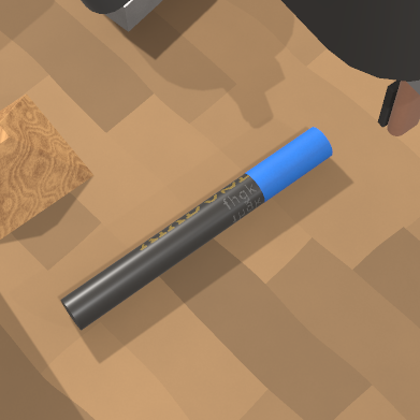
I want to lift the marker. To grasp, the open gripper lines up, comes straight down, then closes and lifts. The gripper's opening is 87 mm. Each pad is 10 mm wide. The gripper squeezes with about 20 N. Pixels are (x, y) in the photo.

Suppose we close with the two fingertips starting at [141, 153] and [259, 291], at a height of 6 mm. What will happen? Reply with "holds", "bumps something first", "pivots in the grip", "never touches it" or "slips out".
holds
